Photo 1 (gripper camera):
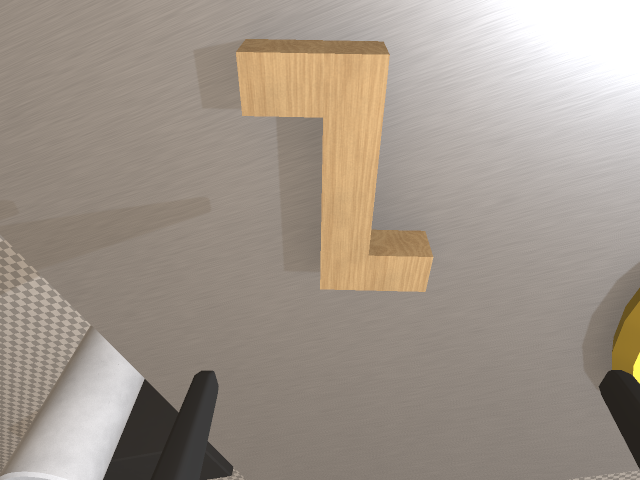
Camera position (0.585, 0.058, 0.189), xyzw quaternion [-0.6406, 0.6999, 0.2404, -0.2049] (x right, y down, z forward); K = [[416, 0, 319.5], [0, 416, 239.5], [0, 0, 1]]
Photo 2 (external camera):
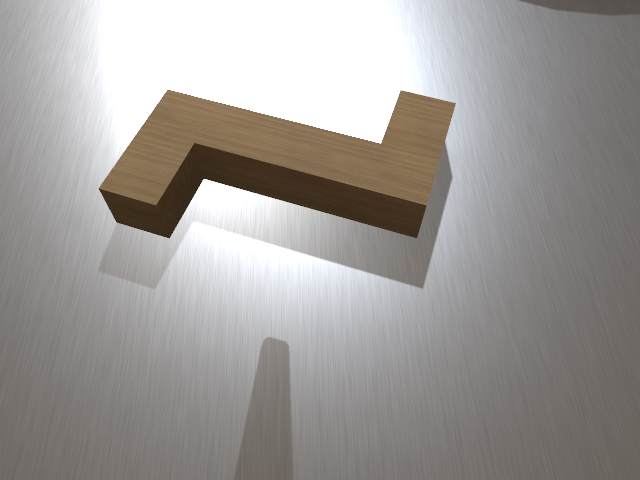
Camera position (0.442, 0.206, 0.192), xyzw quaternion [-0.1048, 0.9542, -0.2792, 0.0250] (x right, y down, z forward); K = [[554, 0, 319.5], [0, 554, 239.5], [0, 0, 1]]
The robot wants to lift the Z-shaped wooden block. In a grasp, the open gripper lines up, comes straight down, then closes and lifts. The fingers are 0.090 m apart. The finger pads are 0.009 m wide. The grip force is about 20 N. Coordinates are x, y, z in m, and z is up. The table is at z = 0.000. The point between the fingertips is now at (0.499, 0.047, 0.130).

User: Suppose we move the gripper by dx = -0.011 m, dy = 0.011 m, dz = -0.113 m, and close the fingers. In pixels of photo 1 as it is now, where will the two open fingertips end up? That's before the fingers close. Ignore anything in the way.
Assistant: (253, 188) and (445, 185)

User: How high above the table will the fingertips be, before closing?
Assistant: 0.018 m

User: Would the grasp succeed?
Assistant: Yes.

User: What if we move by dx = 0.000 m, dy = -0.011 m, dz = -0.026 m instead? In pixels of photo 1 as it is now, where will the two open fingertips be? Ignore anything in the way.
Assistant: (274, 300) and (596, 297)

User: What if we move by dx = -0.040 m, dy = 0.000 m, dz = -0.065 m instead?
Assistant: (273, 302) and (491, 301)
